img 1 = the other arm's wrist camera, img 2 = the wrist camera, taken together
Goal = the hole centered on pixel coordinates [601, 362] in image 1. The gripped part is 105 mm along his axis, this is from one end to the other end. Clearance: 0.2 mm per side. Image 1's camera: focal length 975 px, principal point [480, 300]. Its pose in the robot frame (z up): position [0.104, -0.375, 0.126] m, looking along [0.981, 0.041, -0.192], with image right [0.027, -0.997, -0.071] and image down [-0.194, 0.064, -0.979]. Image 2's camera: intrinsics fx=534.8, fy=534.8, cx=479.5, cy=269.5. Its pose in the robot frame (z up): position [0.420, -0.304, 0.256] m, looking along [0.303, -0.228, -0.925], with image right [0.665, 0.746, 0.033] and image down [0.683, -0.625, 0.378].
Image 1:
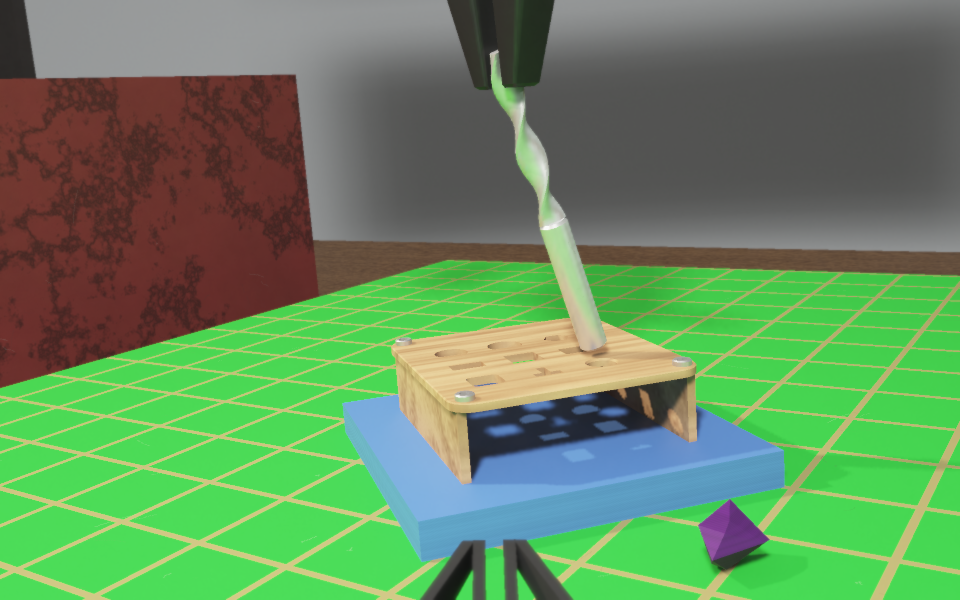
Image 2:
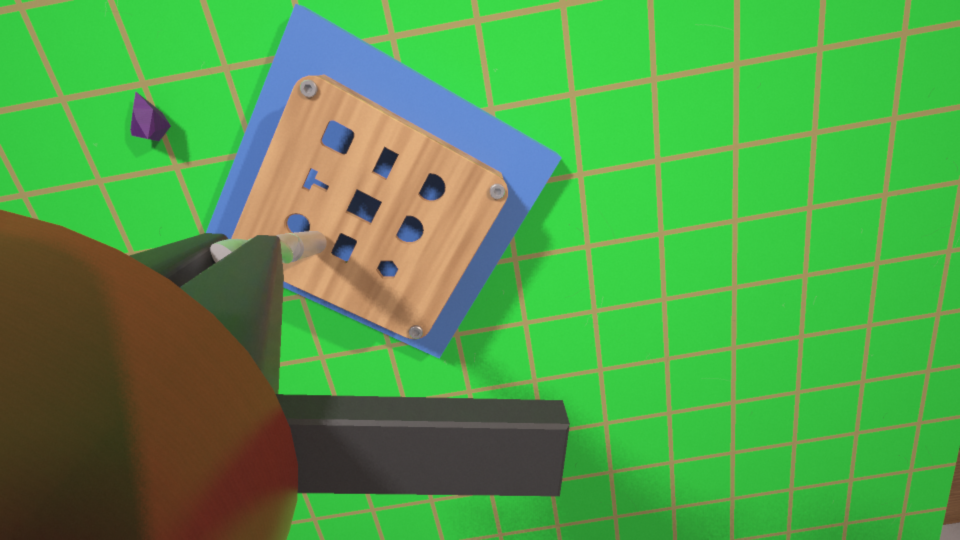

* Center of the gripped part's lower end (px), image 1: [594, 345]
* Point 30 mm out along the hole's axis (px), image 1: [597, 275]
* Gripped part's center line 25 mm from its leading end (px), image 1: [572, 281]
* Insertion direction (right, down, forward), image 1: [0.07, 0.98, 0.19]
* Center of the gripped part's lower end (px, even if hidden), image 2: [315, 242]
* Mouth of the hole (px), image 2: [297, 226]
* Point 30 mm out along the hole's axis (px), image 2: [274, 250]
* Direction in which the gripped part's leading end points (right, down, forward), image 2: [-0.12, -0.09, 0.99]
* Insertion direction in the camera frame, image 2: [-0.03, -0.38, 0.93]
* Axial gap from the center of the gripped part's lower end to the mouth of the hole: 3.5 mm
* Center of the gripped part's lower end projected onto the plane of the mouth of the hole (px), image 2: [317, 239]
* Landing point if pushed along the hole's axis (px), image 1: [594, 355]
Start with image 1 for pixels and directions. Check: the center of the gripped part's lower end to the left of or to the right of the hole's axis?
Left
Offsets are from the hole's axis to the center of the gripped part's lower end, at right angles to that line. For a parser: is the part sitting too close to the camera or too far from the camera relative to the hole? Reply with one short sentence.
It is too far from the camera.
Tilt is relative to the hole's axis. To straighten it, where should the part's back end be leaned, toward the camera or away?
It should be leaned away from the camera.
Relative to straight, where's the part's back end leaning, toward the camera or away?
It's leaning toward the camera.
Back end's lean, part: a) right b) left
b
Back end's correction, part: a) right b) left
a
